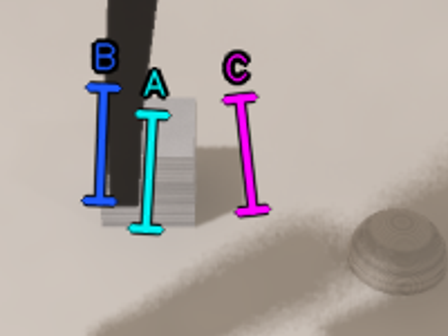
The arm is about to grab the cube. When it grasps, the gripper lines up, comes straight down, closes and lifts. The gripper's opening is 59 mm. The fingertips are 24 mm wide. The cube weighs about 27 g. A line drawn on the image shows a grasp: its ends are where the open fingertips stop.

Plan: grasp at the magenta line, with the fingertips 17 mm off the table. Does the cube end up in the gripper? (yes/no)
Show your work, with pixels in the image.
Open fingertips: [239, 98] and [252, 210]
Way in: clear.
Between the pads: nothing. They close 5 mm to the side of it.
Answer: no
